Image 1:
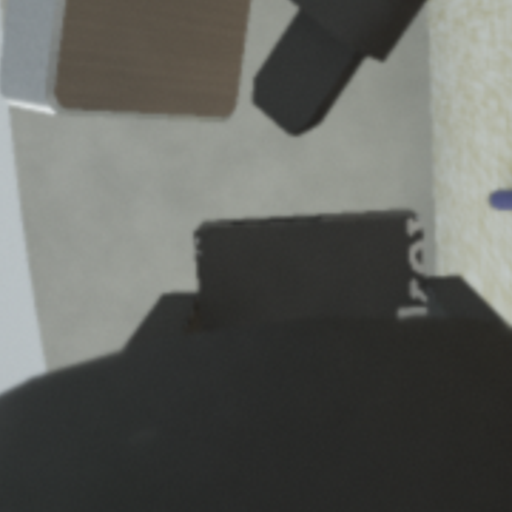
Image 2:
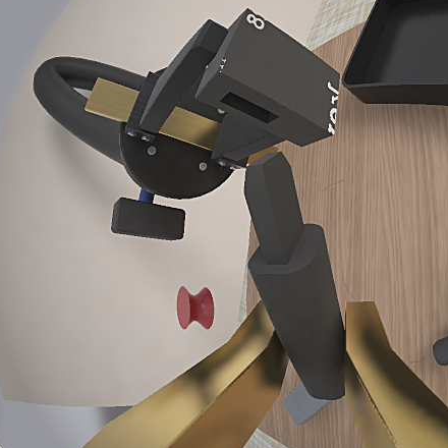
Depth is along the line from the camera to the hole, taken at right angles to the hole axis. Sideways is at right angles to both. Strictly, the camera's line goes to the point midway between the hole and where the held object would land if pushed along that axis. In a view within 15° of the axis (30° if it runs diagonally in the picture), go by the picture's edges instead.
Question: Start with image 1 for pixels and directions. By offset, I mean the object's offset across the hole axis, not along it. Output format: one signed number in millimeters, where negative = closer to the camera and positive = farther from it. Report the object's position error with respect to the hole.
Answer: 12
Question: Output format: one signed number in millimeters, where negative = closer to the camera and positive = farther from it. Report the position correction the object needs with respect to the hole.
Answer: -12
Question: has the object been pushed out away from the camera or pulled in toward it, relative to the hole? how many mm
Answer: pushed out away from the camera, 12 mm
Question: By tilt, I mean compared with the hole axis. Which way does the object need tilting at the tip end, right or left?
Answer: Right
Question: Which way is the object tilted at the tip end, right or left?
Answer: Left
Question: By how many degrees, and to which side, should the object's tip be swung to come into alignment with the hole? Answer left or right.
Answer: 35 degrees, right
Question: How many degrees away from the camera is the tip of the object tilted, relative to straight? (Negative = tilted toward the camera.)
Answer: 18°
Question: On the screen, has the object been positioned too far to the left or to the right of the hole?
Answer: It has been positioned too far to the right.
